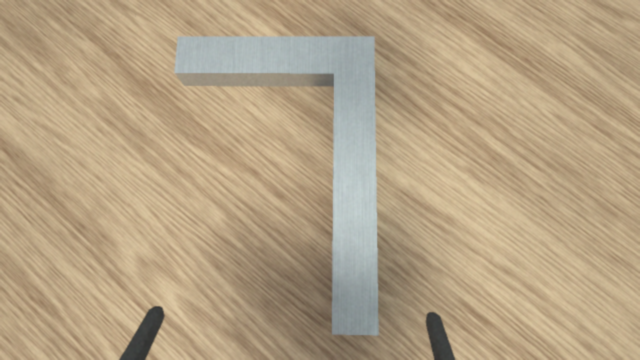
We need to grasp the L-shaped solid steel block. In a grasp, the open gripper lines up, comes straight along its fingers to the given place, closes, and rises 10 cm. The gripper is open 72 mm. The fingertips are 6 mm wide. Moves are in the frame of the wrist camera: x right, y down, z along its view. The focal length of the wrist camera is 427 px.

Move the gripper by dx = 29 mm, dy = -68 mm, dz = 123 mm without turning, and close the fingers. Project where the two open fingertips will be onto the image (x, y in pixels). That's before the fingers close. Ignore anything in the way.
(294, 123) and (422, 124)

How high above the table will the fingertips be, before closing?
7 mm

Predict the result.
It's held firmly, and lifts cleanly.
